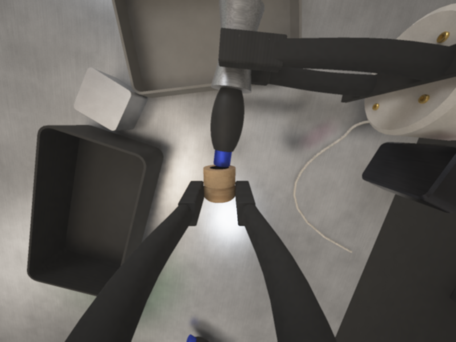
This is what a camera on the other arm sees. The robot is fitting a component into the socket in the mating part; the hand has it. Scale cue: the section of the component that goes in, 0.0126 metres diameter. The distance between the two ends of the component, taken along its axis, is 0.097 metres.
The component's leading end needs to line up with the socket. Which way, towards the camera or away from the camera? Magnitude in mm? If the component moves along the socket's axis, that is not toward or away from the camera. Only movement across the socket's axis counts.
Unclear from this view: probably between 5.0 mm towards and 10.0 mm away. A closer look or another angle would help.
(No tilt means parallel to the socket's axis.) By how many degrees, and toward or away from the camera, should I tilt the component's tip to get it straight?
4 degrees, toward the camera.
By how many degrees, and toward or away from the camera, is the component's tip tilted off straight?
4 degrees, away from the camera.
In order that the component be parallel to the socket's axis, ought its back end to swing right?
no
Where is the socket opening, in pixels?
x=219, y=167
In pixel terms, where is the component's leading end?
x=221, y=164
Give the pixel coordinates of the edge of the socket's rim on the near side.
x=219, y=169
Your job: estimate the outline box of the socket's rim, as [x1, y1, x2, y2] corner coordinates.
[209, 165, 229, 169]
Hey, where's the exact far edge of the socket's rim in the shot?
x=219, y=165
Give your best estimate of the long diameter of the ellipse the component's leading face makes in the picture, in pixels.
16 px
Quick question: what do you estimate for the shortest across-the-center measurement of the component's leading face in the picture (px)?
4 px
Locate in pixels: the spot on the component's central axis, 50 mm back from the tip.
x=230, y=92
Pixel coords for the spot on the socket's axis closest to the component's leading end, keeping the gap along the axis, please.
x=219, y=165
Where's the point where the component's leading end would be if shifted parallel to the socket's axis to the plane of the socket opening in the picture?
x=221, y=167
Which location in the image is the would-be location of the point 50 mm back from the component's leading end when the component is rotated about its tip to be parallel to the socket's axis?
x=221, y=92
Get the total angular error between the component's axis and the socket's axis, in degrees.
8°
